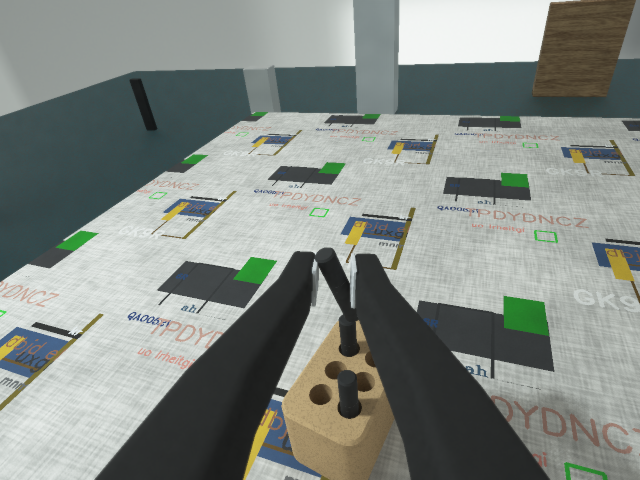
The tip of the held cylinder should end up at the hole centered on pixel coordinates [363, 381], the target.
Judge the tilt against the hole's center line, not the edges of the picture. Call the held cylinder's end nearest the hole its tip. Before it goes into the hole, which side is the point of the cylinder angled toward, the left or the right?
It's angled toward the right.

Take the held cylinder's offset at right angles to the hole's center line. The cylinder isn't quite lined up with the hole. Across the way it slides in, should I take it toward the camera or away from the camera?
toward

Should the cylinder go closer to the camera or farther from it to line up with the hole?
Closer

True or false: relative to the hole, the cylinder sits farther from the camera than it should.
True

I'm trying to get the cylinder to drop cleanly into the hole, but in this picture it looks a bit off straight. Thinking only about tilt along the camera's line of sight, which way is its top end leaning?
Toward the camera

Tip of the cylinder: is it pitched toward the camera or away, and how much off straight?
Away, 7°

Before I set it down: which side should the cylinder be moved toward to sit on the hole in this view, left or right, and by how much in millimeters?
Right, 2 millimeters
